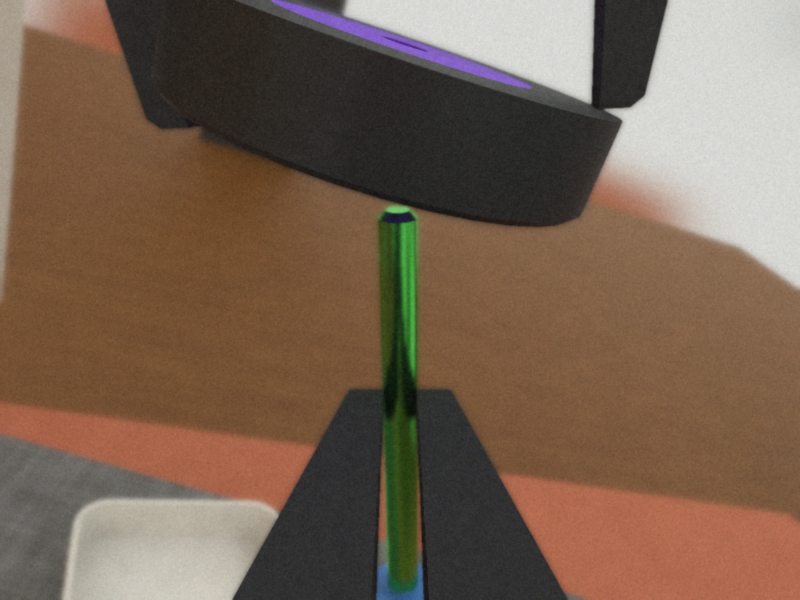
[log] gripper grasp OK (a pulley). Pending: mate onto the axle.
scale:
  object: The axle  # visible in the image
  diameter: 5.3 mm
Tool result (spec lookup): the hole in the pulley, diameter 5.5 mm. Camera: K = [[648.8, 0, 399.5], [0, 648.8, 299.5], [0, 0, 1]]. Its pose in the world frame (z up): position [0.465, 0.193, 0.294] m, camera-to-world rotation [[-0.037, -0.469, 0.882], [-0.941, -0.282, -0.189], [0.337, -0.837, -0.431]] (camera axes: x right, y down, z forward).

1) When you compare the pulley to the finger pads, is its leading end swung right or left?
left
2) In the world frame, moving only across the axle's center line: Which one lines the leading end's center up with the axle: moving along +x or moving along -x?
+x
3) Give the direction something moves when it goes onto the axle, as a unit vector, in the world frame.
[-0.08, -0.35, -0.94]
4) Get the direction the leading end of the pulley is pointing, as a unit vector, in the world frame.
[-0.05, -0.04, -1.00]
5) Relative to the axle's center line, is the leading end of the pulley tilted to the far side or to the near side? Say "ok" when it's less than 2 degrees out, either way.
ok
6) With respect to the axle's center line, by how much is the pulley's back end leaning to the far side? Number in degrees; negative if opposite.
-1
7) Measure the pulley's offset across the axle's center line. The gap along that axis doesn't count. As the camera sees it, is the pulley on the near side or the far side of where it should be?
the near side
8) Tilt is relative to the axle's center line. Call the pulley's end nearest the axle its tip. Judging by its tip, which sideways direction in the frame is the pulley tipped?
Left
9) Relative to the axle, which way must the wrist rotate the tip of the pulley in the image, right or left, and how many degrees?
Right, 18 degrees
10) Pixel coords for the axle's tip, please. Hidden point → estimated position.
x=397, y=209
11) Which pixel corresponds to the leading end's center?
x=376, y=140
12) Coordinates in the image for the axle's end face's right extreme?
x=409, y=209
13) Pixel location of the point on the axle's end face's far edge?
x=397, y=206
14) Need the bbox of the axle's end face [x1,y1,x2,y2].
[385, 206, 409, 212]
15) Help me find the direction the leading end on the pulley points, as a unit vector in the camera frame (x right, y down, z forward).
[-0.30, 0.87, 0.39]
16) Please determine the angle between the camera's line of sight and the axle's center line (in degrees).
74 degrees
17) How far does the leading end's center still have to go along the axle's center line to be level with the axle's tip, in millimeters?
9.3 mm
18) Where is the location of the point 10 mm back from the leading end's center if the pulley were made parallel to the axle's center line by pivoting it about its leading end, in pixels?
x=374, y=50
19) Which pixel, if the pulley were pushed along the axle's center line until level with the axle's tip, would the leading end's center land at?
x=378, y=216
